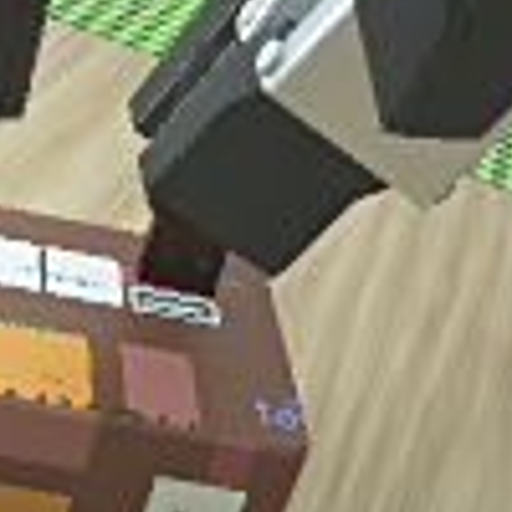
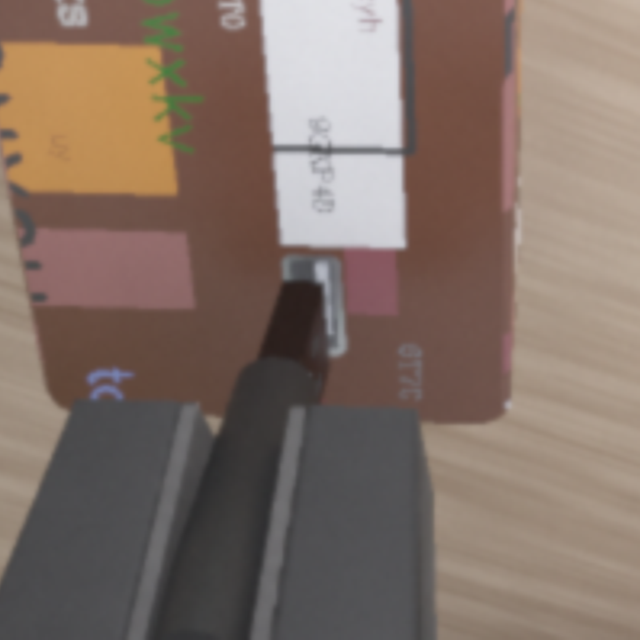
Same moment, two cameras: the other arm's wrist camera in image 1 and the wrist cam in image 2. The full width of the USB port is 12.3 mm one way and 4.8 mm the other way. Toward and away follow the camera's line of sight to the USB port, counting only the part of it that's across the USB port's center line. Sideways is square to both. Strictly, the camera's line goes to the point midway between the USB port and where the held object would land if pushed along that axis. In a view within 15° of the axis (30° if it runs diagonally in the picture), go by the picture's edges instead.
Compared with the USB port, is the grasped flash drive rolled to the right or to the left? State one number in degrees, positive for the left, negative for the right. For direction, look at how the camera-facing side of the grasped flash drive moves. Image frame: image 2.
0
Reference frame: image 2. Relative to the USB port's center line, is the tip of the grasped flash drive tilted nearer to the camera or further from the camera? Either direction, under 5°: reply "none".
none
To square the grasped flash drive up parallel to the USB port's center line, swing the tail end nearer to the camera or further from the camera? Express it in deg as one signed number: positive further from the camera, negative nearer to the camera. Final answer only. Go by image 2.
0
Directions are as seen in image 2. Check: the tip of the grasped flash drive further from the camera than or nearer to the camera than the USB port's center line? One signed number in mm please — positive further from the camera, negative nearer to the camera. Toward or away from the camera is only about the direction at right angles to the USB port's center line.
-1.0
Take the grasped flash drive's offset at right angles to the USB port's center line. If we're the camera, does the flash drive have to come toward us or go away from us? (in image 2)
away from us
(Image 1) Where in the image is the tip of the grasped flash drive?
(174, 283)
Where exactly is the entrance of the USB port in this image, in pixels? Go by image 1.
(174, 305)
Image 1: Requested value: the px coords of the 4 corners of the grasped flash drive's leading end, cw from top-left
(135, 268), (210, 283), (213, 299), (137, 283)
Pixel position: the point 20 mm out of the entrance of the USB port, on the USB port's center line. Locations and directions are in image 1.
(210, 191)
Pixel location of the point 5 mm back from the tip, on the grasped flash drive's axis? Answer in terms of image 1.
(183, 255)
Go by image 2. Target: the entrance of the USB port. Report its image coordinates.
(314, 305)
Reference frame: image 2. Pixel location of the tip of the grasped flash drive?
(307, 323)
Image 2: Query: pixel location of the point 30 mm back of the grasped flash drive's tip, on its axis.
(228, 594)
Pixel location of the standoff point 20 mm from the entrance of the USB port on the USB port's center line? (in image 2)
(270, 460)
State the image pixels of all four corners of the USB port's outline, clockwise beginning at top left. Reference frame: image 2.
(289, 260), (333, 261), (338, 349), (296, 348)
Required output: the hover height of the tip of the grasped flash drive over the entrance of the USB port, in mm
3.7 mm
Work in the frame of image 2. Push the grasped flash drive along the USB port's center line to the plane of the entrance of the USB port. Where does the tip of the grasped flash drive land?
(314, 298)
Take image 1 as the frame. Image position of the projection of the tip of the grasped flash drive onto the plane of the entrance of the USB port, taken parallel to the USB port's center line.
(168, 304)
